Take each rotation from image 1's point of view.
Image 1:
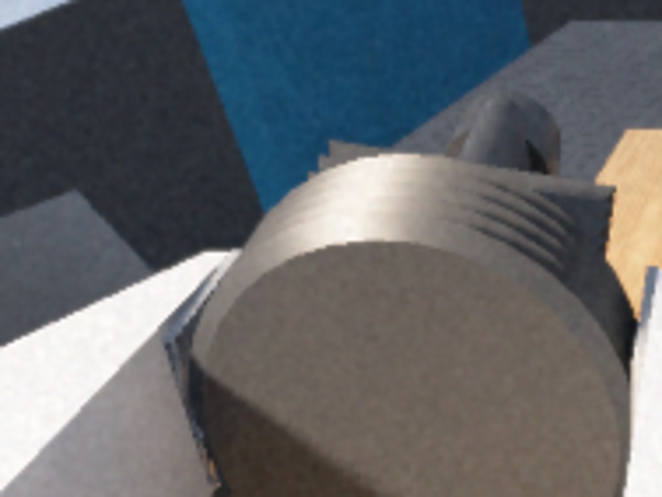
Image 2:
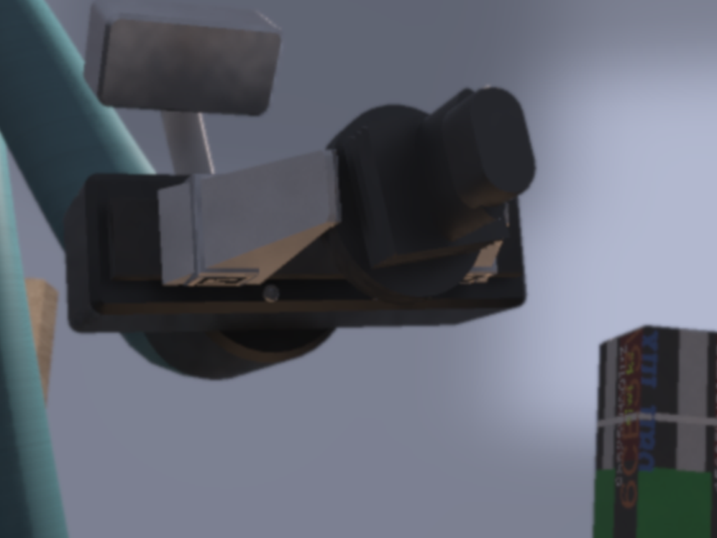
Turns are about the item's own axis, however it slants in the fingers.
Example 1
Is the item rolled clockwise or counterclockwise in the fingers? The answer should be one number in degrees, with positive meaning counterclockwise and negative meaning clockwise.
-8

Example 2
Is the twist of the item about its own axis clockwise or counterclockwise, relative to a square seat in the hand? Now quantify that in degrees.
clockwise, 8 degrees
